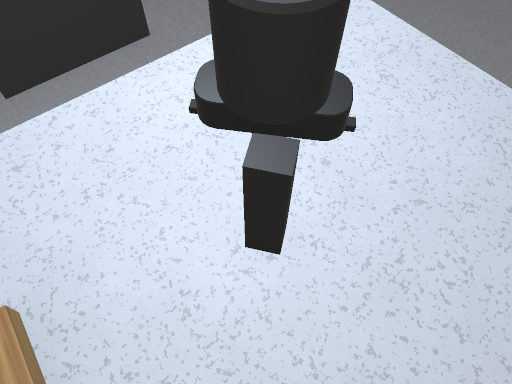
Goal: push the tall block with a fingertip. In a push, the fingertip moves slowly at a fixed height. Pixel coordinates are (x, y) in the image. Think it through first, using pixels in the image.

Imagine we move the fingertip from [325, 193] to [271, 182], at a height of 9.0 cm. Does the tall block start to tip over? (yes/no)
Center of mass: [268, 201]
The push is 9.0 cm up, and the edge of the base is 1.6 cm past the center of mass.
Tipping takes table friction over about 0.2, and most tables have more.
Answer: yes
